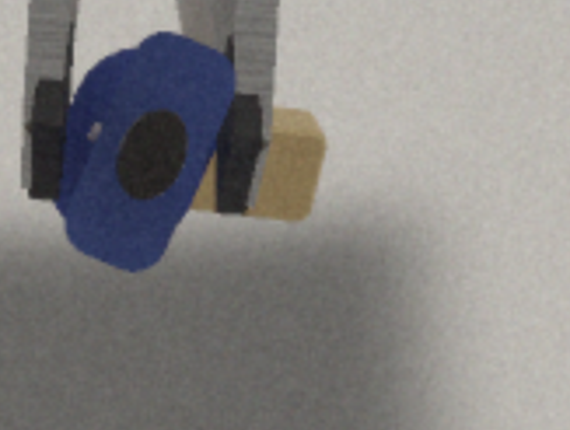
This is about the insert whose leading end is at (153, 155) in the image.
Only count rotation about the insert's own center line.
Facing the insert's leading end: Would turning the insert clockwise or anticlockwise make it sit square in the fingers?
anticlockwise

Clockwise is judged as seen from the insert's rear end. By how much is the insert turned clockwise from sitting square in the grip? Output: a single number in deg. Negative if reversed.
-18

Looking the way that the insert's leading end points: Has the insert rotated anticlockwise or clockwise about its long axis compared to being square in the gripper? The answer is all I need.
anticlockwise
